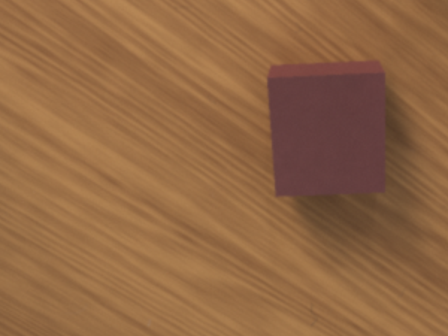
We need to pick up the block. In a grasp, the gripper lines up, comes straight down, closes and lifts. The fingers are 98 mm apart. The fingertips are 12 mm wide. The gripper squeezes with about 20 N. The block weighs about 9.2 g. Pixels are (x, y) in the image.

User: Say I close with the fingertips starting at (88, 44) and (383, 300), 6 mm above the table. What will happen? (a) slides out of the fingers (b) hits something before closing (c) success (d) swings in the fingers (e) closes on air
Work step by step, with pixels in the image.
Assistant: Way in: clear.
The fingers overlap it by 8 mm from their tips.
They meet a corner or a slope.
That's too steep for friction to hold.
Answer: a
